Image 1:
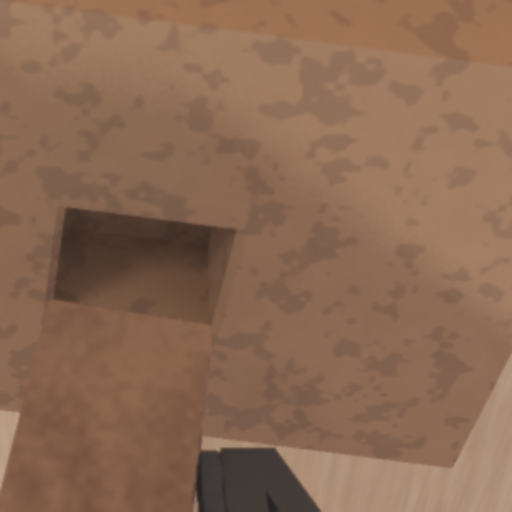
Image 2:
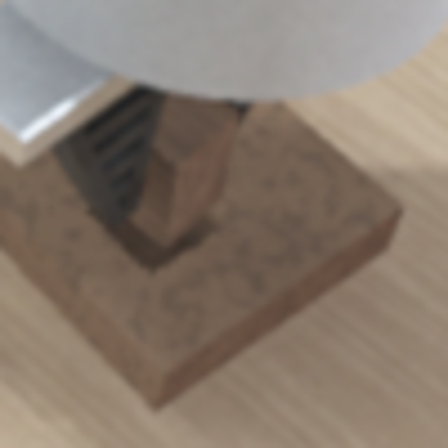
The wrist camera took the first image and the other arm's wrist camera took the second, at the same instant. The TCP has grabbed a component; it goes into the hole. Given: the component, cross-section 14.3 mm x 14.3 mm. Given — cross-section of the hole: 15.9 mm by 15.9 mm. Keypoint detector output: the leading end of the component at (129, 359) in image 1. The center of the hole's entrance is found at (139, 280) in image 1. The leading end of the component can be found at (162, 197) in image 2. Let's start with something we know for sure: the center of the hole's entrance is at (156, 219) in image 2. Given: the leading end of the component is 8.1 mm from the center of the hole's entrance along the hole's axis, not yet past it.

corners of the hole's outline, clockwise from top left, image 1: (65, 212), (237, 235), (208, 341), (49, 321)
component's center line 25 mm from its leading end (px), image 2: (173, 119)

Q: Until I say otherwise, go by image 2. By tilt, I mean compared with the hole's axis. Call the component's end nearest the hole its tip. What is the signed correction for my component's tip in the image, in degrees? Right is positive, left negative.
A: -2°

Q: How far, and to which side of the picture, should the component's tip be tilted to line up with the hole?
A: 2° to the left
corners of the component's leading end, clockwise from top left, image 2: (103, 197), (159, 147), (222, 197), (166, 249)
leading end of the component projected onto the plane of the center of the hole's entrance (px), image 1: (133, 285)

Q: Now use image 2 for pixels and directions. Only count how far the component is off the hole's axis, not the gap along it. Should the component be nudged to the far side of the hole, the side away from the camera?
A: Yes
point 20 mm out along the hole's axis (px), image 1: (130, 479)

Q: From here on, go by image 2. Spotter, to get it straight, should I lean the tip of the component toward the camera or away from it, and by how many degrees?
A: Toward the camera, 7°

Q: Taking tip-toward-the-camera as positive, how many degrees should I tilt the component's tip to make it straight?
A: 7 degrees
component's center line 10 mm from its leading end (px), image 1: (110, 464)

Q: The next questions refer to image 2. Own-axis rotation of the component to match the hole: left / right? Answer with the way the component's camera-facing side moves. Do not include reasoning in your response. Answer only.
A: left

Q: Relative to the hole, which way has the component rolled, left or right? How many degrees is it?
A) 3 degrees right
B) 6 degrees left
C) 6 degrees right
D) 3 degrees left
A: C
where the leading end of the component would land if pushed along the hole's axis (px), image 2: (157, 224)
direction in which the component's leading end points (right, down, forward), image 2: [0.09, 0.54, 0.84]
